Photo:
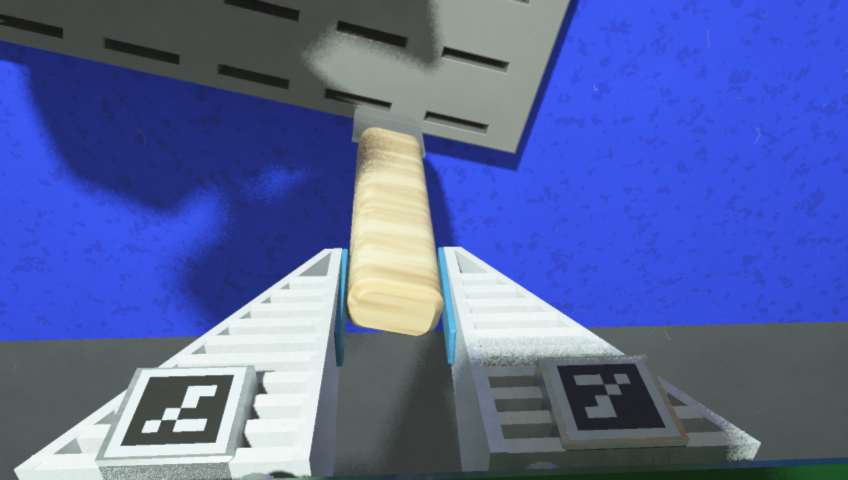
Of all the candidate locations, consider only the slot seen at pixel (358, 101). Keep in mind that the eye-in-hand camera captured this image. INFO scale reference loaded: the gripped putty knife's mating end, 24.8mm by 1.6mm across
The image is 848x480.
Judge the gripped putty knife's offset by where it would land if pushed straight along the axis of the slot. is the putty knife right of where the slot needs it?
yes
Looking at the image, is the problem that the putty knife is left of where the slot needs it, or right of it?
It's right of it.
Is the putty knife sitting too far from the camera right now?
No
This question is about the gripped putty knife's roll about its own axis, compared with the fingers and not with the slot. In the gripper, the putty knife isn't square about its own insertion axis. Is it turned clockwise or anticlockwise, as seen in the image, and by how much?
clockwise, 14.5°
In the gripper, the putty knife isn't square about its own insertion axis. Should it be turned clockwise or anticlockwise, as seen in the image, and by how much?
anticlockwise, 14.5°
